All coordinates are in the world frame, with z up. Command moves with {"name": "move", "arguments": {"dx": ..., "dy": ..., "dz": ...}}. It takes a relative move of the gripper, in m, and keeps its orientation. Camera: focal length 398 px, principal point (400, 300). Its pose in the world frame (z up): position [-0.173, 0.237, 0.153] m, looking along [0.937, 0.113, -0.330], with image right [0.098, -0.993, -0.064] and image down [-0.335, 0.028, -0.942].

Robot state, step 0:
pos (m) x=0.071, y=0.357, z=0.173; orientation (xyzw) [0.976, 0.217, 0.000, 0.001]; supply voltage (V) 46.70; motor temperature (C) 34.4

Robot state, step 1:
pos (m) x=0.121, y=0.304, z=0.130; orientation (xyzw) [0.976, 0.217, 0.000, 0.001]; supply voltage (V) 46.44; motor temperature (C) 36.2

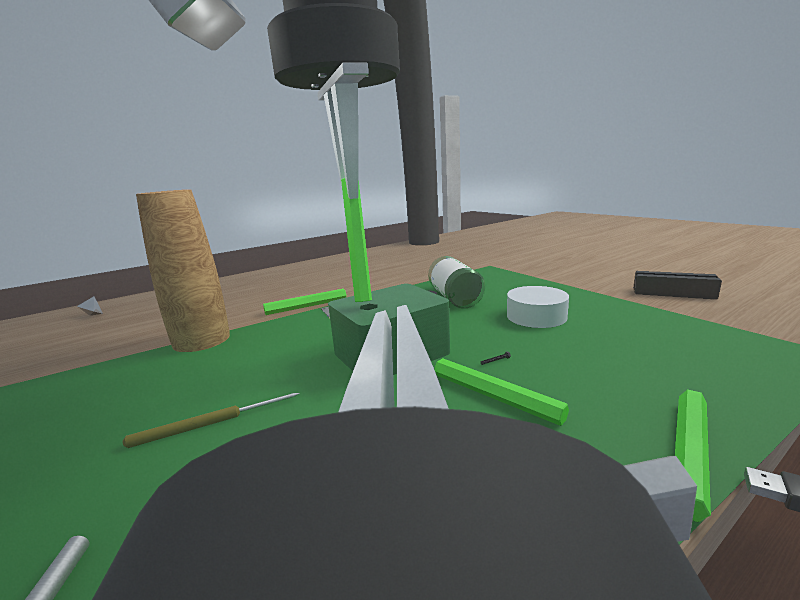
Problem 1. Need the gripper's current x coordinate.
0.121
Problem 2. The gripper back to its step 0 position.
{"name": "move", "arguments": {"dx": -0.050, "dy": 0.053, "dz": 0.043}}
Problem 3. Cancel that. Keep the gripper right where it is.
{"name": "move", "arguments": {"dx": 0.000, "dy": 0.000, "dz": 0.000}}
